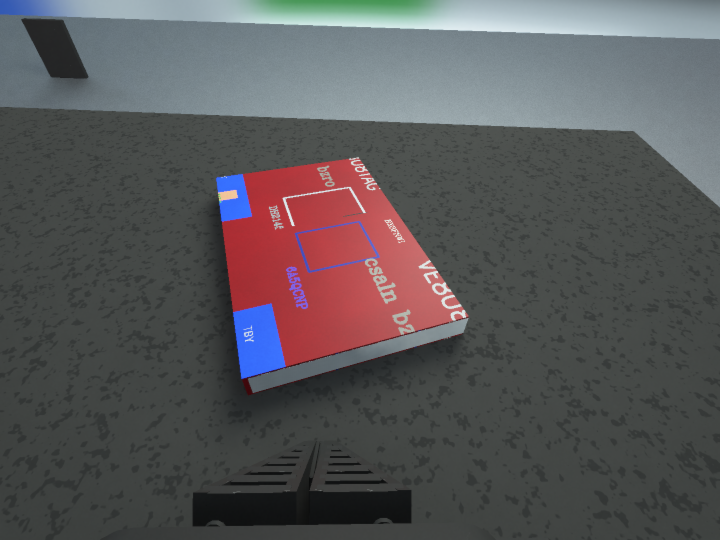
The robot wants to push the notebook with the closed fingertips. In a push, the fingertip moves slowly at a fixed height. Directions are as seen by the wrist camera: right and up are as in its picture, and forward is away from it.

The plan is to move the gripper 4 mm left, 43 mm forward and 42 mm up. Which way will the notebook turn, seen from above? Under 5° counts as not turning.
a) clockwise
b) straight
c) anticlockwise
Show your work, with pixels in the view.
The push goes from (320, 455) to (321, 318).
In the view, it goes mostly up.
The center of mass is at (318, 242).
The push's line passes through the center of mass.
Pushing up, through the center of mass, slides it with almost no turn.
Answer: b

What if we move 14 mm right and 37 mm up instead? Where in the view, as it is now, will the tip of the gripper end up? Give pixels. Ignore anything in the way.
(361, 347)

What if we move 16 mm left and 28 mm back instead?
(249, 508)

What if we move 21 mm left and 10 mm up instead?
(258, 427)

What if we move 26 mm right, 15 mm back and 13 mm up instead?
(399, 436)
